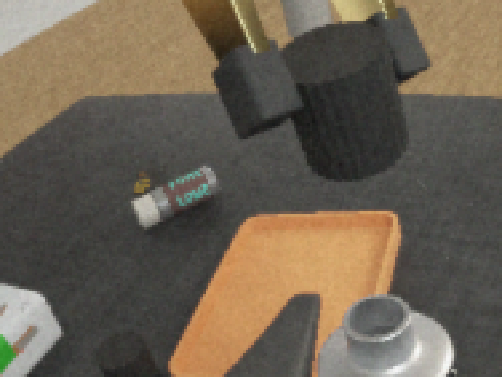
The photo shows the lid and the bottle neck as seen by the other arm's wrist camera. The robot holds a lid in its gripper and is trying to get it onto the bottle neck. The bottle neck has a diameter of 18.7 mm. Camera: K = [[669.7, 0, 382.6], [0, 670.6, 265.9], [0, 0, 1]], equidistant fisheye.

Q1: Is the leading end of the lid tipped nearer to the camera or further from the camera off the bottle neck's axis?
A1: Further
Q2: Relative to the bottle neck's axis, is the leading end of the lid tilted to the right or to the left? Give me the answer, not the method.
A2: Right
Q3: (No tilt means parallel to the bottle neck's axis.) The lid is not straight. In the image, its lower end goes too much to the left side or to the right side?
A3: right
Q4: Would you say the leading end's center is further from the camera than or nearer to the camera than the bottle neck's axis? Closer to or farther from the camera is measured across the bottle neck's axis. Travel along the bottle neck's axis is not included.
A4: Further
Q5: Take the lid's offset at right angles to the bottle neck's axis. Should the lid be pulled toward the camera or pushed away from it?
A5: pulled
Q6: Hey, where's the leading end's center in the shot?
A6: [357, 146]
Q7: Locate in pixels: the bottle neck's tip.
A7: [376, 316]
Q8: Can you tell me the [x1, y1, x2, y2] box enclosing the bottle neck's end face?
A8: [342, 293, 410, 340]
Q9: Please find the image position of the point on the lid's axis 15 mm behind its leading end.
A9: [341, 93]
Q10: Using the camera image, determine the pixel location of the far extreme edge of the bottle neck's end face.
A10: [372, 294]
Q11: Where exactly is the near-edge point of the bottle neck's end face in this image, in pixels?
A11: [380, 339]
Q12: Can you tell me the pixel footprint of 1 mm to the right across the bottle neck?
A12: 3.7
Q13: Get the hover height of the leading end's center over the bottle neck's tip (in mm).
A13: 48.8
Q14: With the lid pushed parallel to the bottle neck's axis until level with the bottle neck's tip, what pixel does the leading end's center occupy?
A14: [385, 304]
